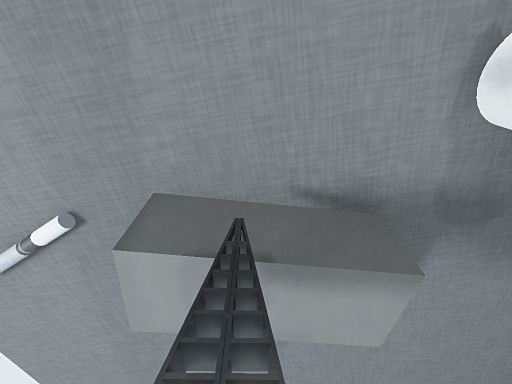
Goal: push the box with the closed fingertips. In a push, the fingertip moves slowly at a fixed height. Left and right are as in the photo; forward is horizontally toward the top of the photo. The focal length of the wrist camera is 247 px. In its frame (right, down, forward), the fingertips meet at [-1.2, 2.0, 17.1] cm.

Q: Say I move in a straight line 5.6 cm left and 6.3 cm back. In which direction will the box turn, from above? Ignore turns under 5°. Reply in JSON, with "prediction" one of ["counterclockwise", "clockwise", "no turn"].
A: {"prediction": "counterclockwise"}

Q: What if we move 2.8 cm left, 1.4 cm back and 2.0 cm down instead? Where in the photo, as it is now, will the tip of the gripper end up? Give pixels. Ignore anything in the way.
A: [206, 220]

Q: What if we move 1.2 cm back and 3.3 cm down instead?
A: [242, 209]

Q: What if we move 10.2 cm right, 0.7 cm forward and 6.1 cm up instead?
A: [450, 287]
